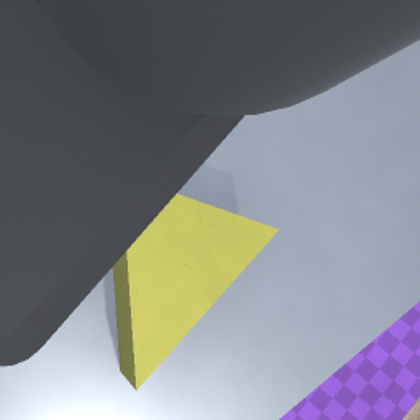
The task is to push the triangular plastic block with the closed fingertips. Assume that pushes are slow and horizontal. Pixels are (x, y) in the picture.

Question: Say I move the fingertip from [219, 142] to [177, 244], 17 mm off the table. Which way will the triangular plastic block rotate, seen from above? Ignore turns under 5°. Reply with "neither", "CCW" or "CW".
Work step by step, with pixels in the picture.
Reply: In the picture, it goes mostly down.
The center of mass is at [167, 263].
The push's line passes through the center of mass.
Pushing down, through the center of mass, slides it with almost no turn.
Answer: neither
